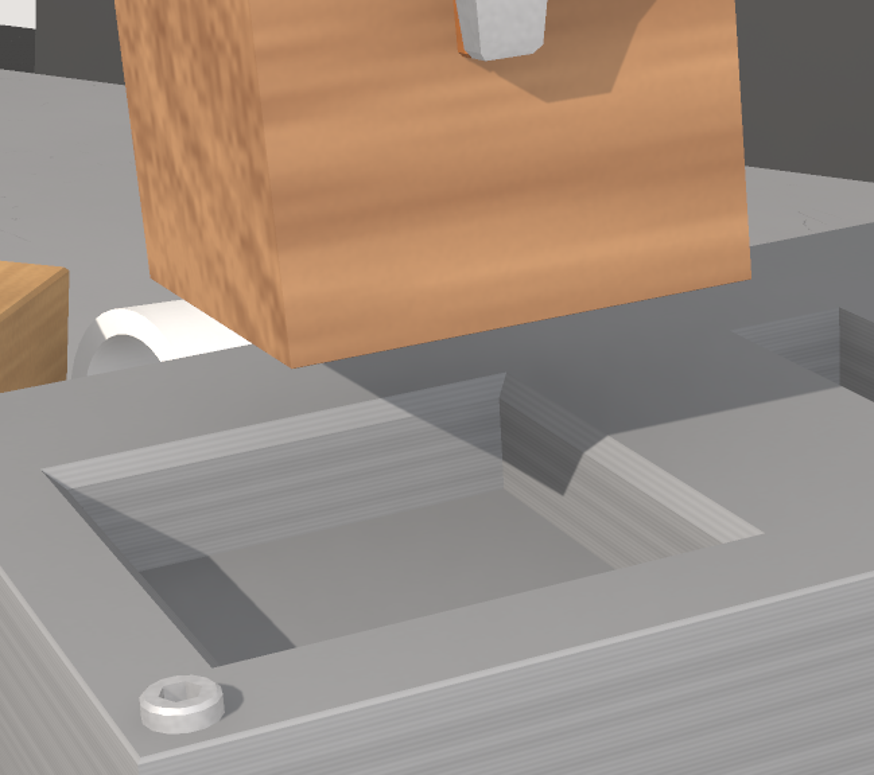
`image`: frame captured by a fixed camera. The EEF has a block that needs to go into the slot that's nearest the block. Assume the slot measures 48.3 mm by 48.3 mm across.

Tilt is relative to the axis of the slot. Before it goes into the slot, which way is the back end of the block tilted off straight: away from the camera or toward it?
The back end is tilted 4° away from the camera.
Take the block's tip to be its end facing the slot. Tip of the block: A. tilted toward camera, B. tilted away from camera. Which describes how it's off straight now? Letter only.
A
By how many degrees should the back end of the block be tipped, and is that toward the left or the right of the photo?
2°, toward the right.
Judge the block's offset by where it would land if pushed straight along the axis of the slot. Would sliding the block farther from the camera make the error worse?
Yes
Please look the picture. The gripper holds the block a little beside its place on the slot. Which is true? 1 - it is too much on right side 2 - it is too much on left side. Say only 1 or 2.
1
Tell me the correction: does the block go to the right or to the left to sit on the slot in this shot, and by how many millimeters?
To the left, 6.6 millimeters
